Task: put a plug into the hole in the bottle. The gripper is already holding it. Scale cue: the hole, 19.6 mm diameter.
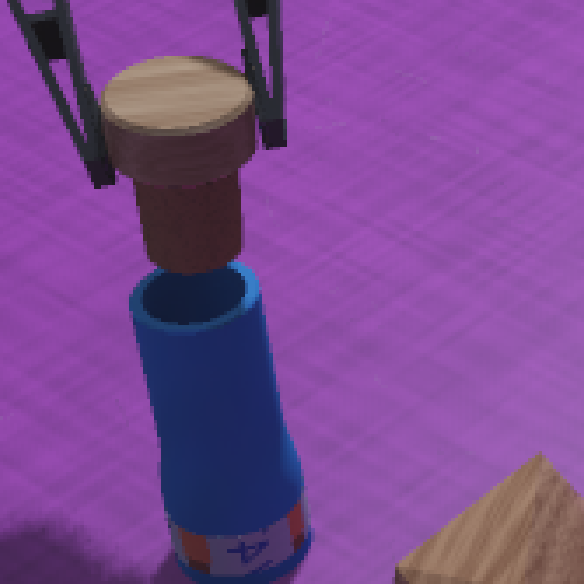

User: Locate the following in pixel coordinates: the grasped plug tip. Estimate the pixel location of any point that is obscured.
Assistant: (194, 245)

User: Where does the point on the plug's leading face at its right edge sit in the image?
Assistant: (243, 239)

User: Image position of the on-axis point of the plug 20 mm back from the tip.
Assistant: (183, 154)

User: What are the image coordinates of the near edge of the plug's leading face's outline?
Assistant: (200, 273)

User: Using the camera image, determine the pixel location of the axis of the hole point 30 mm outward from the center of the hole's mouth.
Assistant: (167, 160)

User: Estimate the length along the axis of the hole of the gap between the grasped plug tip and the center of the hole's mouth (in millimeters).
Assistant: 13

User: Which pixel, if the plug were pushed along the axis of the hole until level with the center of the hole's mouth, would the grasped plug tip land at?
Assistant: (205, 300)

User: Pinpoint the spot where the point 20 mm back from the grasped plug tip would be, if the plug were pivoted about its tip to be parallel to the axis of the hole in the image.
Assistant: (177, 155)

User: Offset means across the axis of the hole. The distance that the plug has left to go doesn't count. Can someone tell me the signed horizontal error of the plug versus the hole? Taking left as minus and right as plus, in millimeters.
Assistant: +2 mm

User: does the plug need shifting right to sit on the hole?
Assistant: no

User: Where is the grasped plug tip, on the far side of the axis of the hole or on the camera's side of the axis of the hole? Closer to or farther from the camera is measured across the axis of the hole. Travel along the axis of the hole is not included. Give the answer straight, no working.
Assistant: Camera's side

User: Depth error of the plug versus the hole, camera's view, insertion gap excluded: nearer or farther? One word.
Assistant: nearer

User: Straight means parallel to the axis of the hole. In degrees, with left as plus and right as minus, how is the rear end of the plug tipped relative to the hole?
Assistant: -3°
